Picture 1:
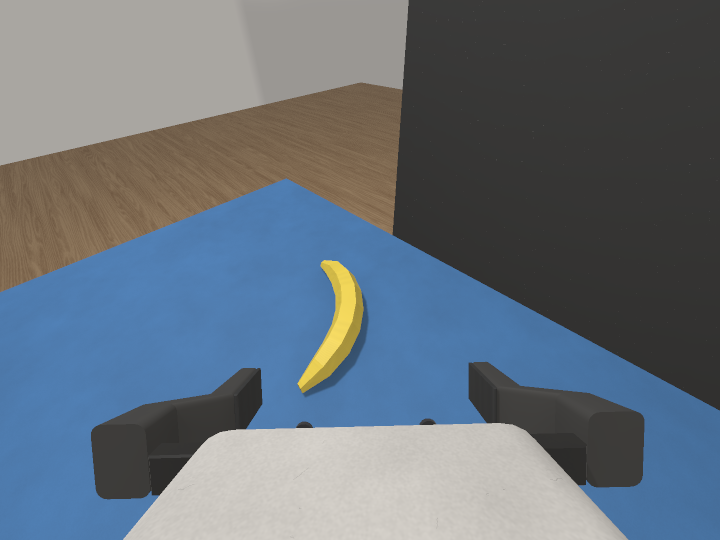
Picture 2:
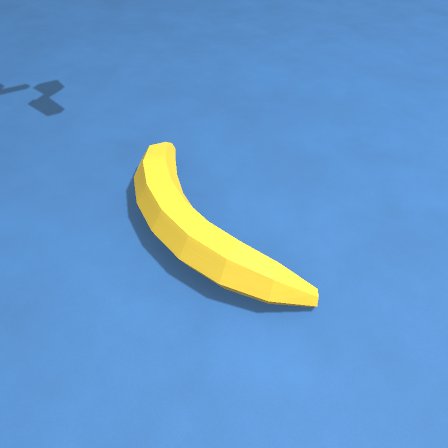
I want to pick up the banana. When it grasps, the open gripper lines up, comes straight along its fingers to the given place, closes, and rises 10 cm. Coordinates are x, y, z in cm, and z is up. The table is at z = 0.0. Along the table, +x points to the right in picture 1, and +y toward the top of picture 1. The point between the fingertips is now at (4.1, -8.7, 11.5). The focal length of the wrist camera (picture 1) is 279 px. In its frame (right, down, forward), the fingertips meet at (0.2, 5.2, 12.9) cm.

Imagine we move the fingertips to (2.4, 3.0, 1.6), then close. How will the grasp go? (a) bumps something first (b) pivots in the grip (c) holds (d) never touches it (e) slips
c

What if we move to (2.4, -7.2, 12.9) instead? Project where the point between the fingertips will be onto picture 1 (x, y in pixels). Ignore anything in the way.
(328, 337)

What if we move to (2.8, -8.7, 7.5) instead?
(343, 415)

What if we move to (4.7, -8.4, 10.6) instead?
(377, 384)

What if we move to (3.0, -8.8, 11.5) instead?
(342, 383)
